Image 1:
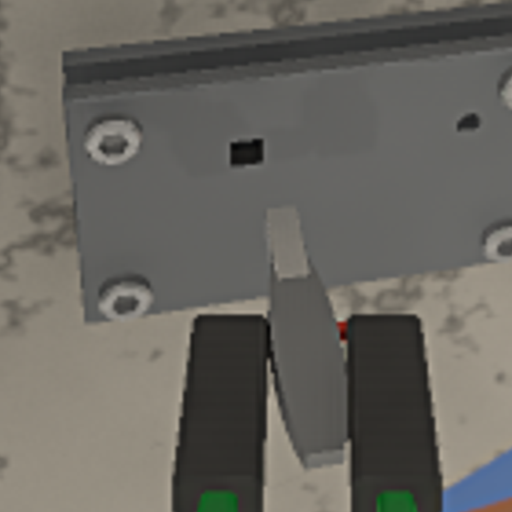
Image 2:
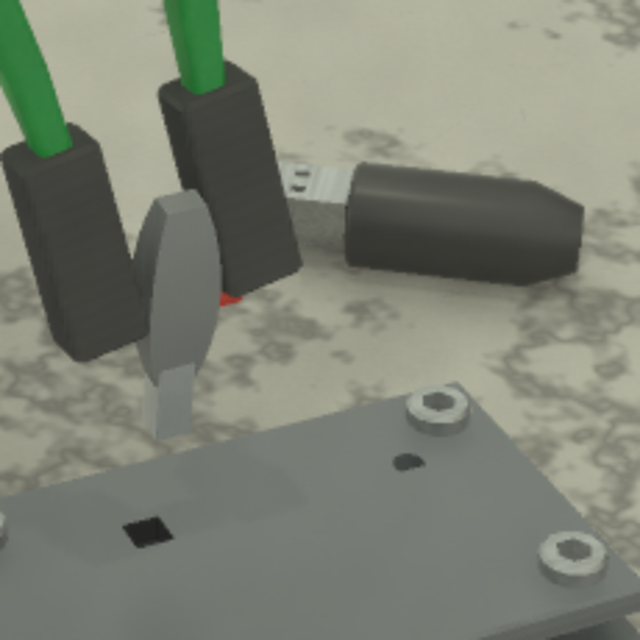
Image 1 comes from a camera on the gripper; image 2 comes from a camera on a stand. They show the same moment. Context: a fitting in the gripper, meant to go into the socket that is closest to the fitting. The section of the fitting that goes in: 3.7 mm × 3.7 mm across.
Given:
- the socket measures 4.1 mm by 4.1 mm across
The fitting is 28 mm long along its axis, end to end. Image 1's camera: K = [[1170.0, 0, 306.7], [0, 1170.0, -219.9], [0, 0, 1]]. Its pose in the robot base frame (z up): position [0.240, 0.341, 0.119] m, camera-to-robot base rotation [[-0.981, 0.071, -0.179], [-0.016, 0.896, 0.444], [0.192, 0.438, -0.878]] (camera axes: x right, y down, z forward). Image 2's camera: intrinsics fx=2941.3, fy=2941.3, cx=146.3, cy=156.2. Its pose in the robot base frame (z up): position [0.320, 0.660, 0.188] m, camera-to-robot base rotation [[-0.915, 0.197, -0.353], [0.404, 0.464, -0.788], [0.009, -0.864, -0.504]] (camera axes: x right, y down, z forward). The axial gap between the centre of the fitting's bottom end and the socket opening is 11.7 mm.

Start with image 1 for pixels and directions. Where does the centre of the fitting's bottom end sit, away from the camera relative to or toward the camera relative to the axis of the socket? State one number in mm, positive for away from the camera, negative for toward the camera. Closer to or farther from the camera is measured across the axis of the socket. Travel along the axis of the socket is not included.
-0.5
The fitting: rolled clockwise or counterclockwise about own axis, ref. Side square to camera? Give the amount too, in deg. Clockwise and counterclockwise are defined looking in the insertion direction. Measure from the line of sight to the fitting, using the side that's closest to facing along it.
Hard to tell from this view: probably between 19° clockwise and 20° counterclockwise. A closer look or another angle would help.
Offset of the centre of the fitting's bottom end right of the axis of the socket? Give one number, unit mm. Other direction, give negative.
2.3
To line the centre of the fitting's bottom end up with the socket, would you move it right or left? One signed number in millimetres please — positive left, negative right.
2.3
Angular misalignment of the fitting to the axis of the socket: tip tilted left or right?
right
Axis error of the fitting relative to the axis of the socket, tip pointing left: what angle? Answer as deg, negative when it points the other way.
-2
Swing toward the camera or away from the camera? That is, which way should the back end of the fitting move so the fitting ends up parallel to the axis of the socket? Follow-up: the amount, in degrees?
7° toward
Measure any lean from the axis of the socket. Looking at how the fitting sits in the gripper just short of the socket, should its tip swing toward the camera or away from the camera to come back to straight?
Its tip should swing 7° away from the camera.
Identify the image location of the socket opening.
(246, 152)
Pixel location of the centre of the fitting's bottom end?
(280, 217)
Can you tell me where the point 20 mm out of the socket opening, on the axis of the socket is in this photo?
(273, 283)
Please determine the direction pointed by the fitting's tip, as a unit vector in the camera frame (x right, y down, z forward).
[-0.18, -0.54, 0.82]
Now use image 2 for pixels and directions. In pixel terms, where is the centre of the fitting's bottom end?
(165, 425)
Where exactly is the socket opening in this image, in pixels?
(147, 532)
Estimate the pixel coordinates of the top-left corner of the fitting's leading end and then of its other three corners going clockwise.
(140, 418), (175, 409), (191, 433), (156, 442)
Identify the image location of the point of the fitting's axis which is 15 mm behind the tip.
(174, 307)
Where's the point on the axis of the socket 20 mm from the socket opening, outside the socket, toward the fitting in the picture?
(149, 365)
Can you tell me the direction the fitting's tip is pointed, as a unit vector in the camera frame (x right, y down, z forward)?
[-0.05, 0.80, 0.60]
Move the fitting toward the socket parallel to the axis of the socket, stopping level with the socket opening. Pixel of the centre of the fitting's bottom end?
(164, 522)
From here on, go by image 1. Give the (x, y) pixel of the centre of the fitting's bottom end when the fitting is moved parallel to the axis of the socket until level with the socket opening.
(264, 145)
